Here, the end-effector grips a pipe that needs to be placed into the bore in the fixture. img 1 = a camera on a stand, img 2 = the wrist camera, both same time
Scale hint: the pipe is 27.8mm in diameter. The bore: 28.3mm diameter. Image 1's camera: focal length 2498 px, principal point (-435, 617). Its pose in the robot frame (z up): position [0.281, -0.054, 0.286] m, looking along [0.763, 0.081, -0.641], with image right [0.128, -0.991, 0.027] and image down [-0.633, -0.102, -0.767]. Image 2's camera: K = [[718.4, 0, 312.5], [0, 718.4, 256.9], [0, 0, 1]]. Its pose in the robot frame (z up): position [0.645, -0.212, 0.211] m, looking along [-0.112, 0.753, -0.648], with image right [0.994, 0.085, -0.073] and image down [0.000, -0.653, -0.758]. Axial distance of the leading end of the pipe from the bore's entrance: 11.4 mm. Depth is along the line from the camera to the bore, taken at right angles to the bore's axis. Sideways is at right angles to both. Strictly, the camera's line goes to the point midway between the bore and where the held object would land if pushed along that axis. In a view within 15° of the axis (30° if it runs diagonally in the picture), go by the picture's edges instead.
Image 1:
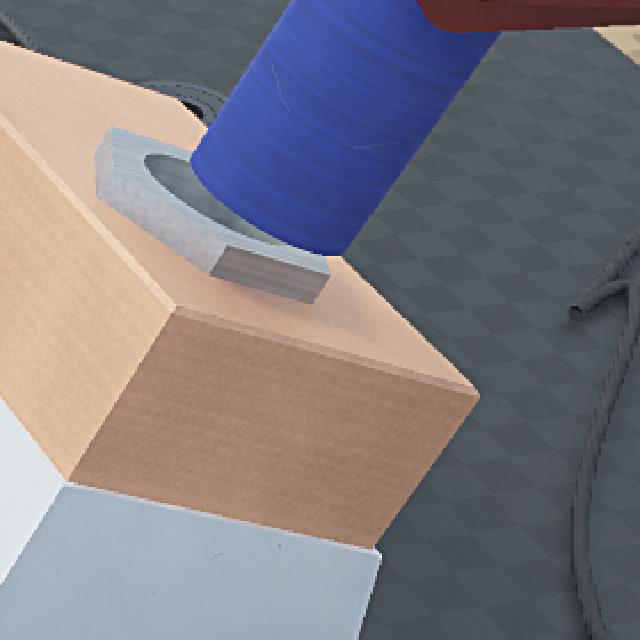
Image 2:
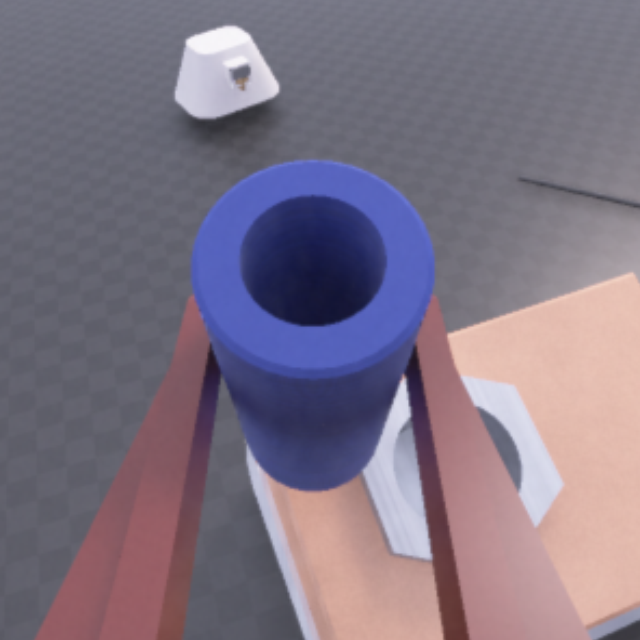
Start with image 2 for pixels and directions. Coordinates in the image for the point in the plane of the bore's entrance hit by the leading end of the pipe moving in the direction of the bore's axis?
(309, 434)
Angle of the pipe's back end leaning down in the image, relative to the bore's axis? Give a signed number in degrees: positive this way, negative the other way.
0
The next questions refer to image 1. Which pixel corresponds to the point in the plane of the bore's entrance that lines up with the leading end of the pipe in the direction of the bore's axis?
(229, 264)
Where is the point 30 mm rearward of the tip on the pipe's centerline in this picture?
(382, 34)
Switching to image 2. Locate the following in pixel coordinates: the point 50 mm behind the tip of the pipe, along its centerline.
(312, 331)
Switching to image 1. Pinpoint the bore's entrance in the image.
(218, 199)
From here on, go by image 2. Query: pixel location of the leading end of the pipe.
(312, 420)
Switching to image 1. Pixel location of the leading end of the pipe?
(268, 202)
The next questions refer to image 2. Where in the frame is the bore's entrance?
(457, 464)
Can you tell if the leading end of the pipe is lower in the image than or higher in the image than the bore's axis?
higher
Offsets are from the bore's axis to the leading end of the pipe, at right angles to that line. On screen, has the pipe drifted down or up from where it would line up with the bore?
Up
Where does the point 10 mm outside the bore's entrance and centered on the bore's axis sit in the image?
(469, 454)
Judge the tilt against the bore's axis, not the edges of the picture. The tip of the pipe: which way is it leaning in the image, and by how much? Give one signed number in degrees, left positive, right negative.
-4°
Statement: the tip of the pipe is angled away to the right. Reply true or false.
true
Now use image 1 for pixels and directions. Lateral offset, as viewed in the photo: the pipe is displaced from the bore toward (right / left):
Right
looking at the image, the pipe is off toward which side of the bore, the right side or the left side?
the right side
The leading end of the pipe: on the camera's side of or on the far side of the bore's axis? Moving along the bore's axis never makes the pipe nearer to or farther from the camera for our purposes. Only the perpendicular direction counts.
camera's side
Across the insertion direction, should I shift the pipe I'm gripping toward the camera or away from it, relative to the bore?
I should shift it away from the camera.
